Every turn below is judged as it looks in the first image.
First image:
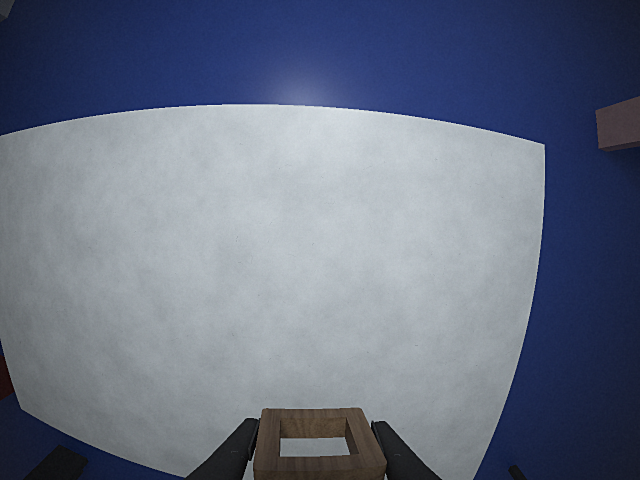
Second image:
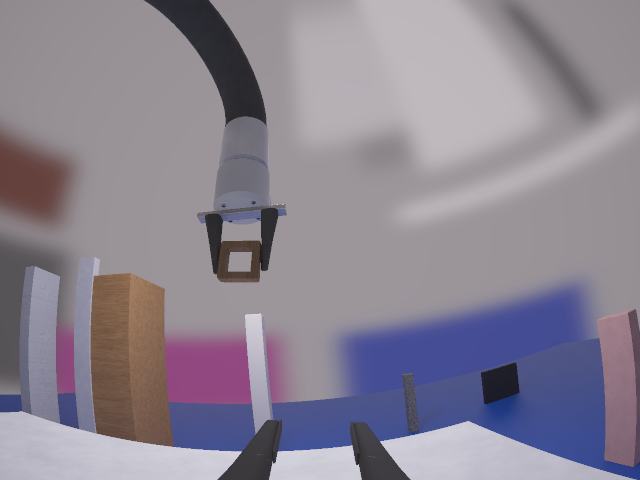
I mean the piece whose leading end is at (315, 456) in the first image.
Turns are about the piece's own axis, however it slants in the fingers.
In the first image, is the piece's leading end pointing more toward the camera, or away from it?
Away
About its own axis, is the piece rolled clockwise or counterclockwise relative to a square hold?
Counterclockwise
